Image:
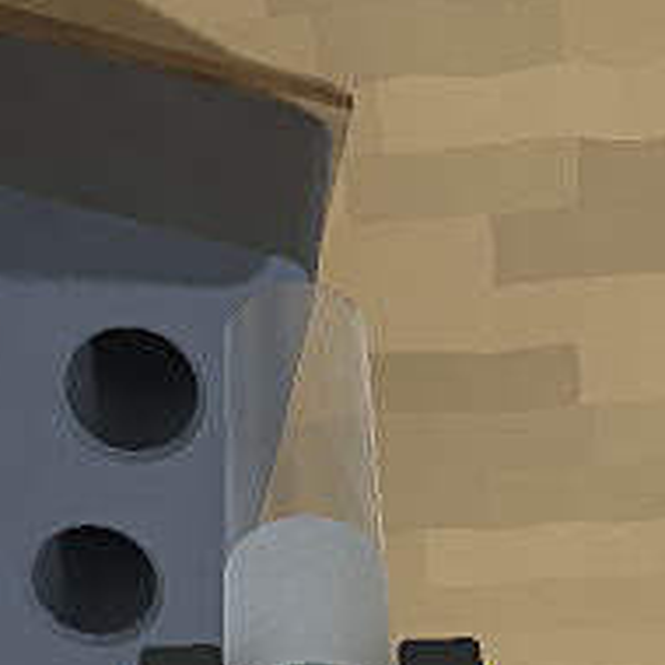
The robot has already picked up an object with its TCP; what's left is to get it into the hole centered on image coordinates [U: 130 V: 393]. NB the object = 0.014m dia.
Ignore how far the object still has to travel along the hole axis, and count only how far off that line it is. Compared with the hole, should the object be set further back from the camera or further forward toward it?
Further back

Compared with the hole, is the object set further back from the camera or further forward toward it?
Further forward

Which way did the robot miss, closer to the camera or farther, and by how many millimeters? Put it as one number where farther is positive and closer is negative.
-18.8 mm

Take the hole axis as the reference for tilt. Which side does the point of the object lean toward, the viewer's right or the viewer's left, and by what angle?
The viewer's left, 8°

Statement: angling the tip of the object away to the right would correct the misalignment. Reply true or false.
true

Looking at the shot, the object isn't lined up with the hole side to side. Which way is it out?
Right

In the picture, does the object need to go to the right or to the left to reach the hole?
It needs to go to the left.

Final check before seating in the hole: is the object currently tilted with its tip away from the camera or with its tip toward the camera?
It is tilted with its tip 14° toward the camera.

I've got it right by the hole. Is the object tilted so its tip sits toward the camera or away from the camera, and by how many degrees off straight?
Tip toward the camera, 14°
